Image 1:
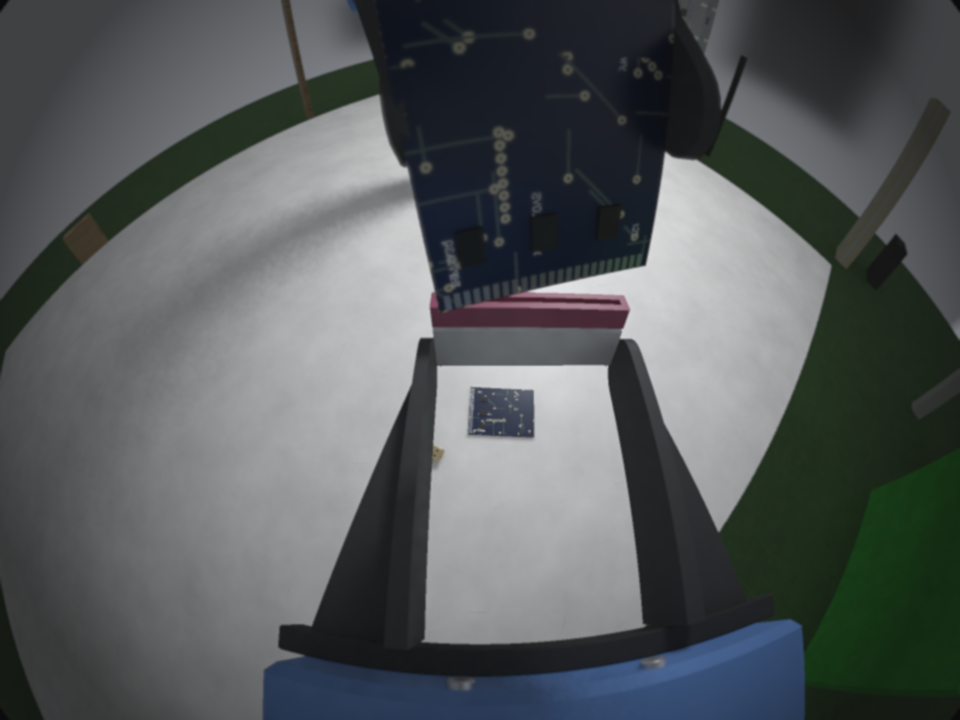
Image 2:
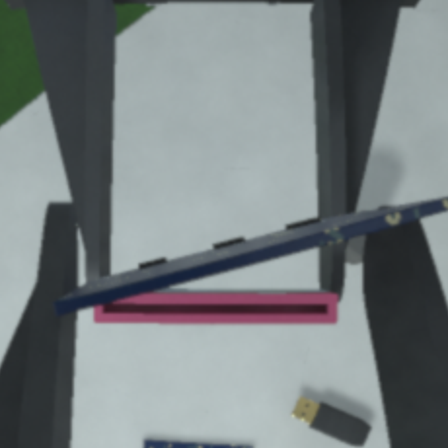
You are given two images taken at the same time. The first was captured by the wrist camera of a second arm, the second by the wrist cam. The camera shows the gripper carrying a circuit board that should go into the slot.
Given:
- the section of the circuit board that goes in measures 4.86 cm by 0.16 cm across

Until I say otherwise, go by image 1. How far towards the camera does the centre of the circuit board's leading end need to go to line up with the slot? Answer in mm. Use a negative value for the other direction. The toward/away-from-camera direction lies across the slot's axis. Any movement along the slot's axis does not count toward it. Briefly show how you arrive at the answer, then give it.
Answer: Leading end at (551, 284), slot at (532, 299)
Gap along the axis ≈ 14.2 mm
Pushed straight in, it lands at (543, 332)
Its miss has a component of 30.3 px closer to the camera
Scale that way ≈ 2.61 px/mm
Offset = 30.3 / 2.61 = 11.6 mm
Answer: -11.6

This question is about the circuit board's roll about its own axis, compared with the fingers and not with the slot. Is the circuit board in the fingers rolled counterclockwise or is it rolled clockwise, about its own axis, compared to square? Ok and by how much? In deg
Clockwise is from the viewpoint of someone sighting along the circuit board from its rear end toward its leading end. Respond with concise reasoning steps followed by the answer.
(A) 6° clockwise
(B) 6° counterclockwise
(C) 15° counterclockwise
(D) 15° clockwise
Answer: Across its leading end, its midline runs from (441, 310) to (642, 265)
Square in the fingers, that would run from (440, 292) to (654, 280)
So it's rolled about 15° counterclockwise
Answer: C

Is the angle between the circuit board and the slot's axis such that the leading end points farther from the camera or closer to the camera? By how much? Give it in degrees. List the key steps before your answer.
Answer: If it were straight, the circuit board would be seen about 54° from end-on
It's seen about 53° from end-on
Its rear end leans 54 - 53 = 1° closer to the camera, so its leading end points farther from the camera
Answer: Farther, 1°

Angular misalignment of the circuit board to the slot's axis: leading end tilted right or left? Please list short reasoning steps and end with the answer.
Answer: Leading end at (551, 284)
50 mm back along its center line: (547, 31)
If it were straight, that would be at (580, 34)
The difference has a component of 32.2 px left
At about 6.64 px/mm, that's 32.2 / 6.64 = 4.8 mm
Its rear end leans asin(4.8 / 50) = 6° that way, so its leading end points right
Answer: Right

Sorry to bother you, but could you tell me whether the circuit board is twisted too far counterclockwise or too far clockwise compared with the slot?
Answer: Counterclockwise

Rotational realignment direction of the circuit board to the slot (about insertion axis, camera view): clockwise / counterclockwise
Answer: clockwise

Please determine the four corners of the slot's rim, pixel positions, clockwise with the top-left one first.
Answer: (438, 296), (619, 299), (621, 305), (437, 302)

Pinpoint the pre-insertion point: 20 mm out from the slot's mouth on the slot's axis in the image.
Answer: (540, 232)

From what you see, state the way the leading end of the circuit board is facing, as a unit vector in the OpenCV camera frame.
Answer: [0.10, 0.66, 0.75]

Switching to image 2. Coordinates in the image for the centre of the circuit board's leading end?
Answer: (210, 253)

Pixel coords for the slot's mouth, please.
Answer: (215, 309)

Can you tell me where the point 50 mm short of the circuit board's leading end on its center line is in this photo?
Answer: (250, 253)

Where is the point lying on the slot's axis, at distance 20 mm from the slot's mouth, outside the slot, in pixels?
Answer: (216, 317)

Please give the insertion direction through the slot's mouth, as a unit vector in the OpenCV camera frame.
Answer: [0.07, 0.02, 1.00]

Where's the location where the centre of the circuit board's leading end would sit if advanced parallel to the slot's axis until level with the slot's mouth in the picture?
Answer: (209, 253)
